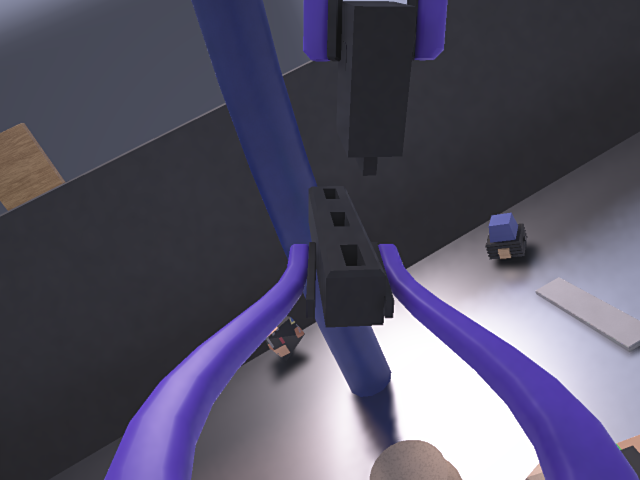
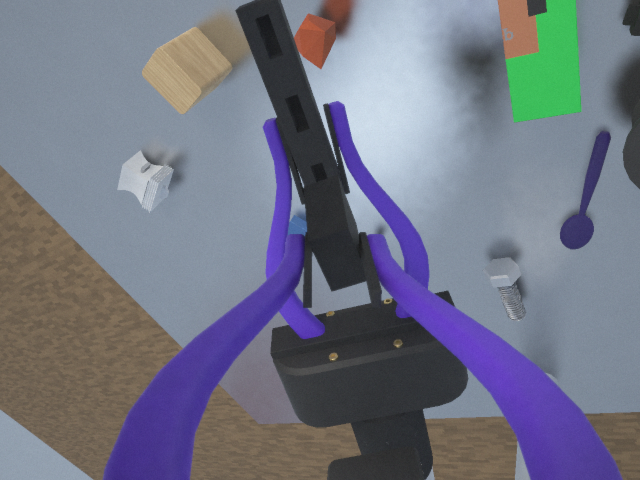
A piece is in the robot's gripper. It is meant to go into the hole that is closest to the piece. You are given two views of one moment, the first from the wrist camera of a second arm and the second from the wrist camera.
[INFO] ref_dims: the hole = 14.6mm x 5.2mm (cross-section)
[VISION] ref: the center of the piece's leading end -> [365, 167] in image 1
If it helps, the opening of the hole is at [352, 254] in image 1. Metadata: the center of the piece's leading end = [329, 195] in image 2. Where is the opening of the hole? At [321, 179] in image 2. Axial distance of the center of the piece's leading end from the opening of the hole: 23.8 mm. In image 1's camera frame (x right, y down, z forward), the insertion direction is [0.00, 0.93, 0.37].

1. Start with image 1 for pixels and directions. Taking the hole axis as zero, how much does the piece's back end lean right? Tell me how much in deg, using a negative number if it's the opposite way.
+1
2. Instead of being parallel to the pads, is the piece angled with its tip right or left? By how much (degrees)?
left, 3°
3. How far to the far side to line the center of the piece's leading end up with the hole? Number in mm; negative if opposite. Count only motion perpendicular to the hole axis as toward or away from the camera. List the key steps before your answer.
Image 1: tip at [365, 167], hole at [352, 254]
Image 2: tip at [329, 195], hole at [321, 179]
Let g be the gap along the axis, d the offset away from image 1's camera, and s the offset to the right in image 1
s ≈ 2.7 mm
In image 1 it looks 23.2 mm out along the axis: 0.92 g + 0.4 d = 23.2
In image 2 it looks 6.3 mm out along the axis: 0.41 g - 0.91 d - 0.09 s = 6.3
Solving: g = 23.7 mm, d = 3.5 mm
Answer: -3.5
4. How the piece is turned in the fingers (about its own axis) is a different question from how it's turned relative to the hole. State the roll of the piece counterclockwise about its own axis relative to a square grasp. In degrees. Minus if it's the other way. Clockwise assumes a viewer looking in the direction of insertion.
+20
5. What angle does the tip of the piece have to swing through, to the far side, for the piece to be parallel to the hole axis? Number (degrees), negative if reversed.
-7
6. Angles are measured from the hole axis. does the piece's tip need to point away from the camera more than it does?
no
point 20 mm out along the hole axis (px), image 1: [354, 184]
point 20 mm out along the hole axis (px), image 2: [323, 200]
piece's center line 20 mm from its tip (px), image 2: [334, 226]
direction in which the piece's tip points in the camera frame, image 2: [-0.07, -0.61, 0.79]
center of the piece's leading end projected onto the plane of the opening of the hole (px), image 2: [326, 170]
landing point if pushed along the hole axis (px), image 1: [362, 250]
